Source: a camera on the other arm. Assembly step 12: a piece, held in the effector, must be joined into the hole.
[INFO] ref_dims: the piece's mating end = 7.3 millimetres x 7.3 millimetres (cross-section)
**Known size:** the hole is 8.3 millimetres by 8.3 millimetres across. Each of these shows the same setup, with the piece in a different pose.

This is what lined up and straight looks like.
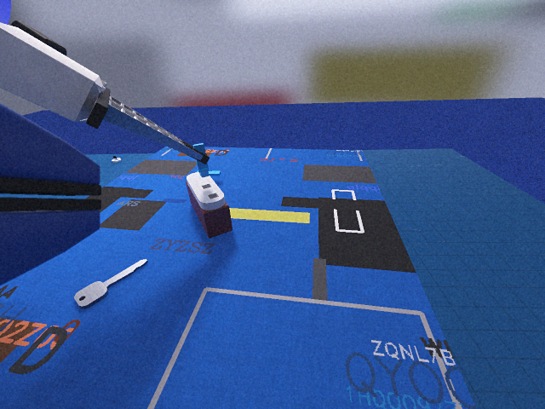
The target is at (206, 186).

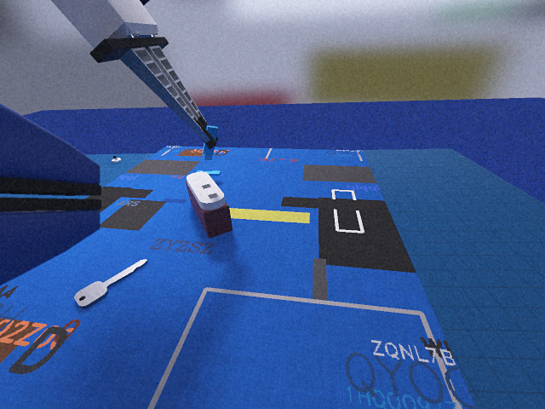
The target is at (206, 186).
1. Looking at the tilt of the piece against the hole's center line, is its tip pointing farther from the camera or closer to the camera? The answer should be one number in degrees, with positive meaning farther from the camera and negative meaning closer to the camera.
8
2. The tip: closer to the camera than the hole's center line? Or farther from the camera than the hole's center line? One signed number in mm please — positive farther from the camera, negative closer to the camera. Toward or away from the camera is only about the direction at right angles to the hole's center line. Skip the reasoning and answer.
1.1
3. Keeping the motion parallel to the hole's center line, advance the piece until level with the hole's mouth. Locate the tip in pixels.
(211, 184)
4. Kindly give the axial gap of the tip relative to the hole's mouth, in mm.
28.2 mm

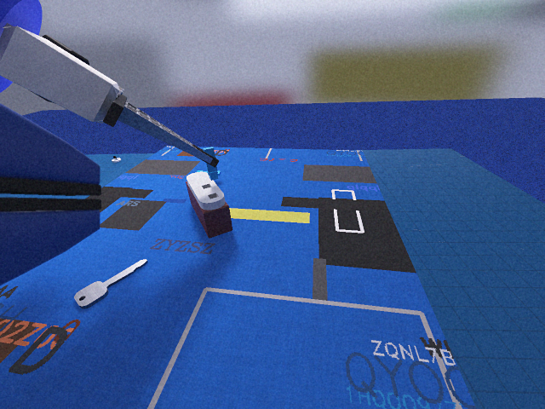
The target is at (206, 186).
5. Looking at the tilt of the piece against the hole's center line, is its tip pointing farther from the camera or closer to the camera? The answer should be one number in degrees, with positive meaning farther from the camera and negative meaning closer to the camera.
0
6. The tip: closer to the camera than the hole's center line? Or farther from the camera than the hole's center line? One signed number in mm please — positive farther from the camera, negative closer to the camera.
2.0
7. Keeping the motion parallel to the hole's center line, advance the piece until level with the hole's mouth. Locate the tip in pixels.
(214, 184)
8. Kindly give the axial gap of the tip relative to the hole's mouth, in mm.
6.4 mm

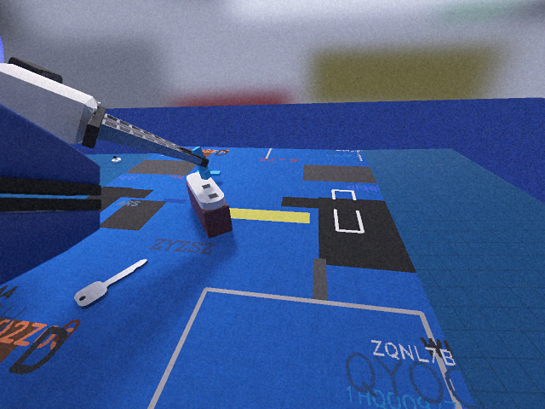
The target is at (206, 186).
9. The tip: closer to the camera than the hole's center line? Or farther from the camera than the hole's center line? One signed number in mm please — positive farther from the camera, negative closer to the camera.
2.9
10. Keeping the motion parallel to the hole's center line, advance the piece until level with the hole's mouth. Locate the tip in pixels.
(208, 184)
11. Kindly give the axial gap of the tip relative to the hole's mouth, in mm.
7.6 mm

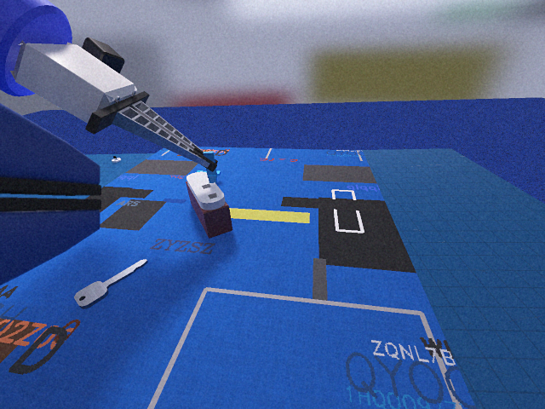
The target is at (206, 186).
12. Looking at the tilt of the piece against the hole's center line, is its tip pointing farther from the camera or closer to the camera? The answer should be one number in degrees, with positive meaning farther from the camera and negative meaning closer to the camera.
3
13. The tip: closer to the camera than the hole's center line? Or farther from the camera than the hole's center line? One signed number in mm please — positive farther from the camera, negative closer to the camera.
3.0
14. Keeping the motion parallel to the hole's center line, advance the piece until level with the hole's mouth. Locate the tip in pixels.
(213, 183)
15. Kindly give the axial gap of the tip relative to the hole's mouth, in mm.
2.8 mm

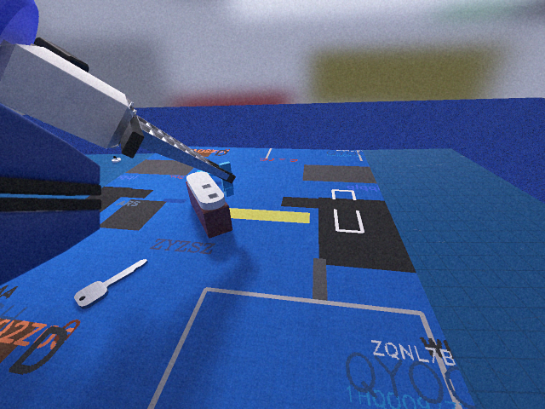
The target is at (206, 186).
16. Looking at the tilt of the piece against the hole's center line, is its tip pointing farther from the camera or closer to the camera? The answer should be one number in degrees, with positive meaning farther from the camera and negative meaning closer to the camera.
0
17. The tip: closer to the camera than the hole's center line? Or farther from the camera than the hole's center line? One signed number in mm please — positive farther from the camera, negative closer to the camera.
-23.7
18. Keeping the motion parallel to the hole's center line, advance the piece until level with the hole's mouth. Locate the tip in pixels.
(229, 194)
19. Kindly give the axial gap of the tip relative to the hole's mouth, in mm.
0.2 mm

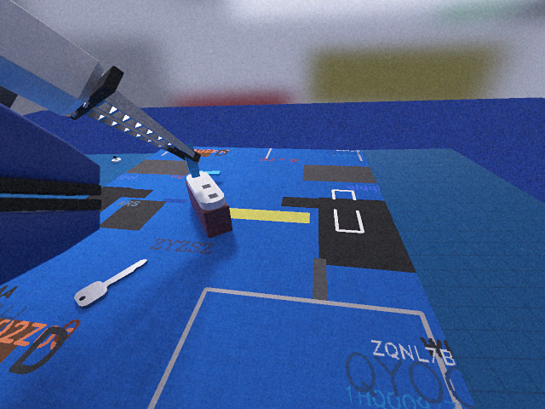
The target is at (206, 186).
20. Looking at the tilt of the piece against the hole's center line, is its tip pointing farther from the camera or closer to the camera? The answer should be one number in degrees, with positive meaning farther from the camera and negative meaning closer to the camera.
-16
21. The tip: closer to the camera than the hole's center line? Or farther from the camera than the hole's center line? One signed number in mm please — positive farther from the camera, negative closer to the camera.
-1.8
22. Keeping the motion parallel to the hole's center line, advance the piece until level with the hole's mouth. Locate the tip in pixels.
(198, 188)
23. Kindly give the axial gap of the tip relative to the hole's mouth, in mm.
12.6 mm

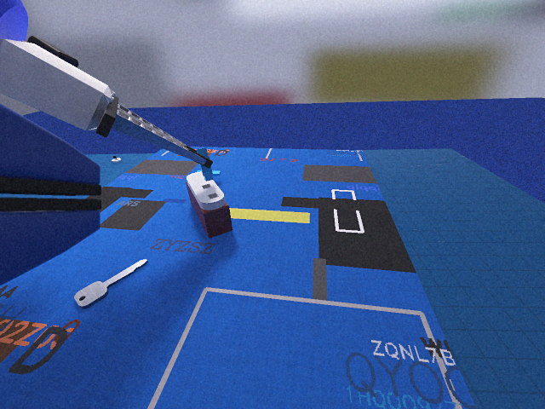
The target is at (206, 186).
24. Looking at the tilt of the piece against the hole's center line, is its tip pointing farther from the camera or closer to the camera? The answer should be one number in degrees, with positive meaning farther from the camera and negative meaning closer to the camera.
-17
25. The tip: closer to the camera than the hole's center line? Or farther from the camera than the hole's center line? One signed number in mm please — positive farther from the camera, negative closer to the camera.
0.9
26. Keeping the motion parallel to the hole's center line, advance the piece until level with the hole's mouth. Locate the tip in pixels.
(210, 185)
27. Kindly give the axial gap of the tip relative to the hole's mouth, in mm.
5.7 mm
